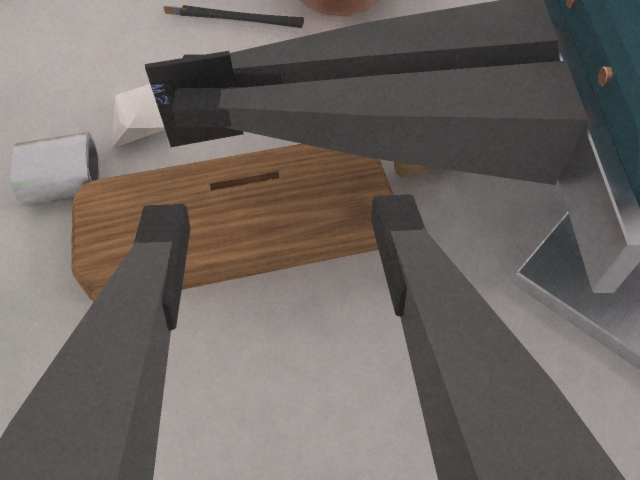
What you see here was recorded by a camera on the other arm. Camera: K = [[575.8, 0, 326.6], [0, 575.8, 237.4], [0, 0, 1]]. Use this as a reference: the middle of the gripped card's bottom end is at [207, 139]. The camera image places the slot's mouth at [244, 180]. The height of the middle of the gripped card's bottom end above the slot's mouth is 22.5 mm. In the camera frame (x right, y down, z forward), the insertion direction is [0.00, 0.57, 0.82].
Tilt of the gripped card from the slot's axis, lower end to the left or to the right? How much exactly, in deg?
0 degrees

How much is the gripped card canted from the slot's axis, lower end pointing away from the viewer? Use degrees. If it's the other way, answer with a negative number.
0

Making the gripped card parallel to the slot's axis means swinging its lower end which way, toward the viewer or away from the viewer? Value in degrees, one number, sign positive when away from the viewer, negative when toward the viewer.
0

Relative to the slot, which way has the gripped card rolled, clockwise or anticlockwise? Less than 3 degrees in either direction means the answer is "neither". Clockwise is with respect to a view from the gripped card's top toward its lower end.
neither

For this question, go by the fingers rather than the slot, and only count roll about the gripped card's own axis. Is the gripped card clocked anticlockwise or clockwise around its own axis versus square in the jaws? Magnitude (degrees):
14 degrees anticlockwise

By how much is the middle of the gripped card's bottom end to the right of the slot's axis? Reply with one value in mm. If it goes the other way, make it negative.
-9.5

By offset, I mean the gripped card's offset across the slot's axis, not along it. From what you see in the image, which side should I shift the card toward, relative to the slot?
The right
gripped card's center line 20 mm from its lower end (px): [195, 91]
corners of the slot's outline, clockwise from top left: [209, 183], [277, 170], [279, 177], [210, 189]
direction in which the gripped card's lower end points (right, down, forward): [0.00, 0.57, 0.82]
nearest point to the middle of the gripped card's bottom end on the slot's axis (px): [236, 136]
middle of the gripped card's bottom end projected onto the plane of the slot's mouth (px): [218, 183]
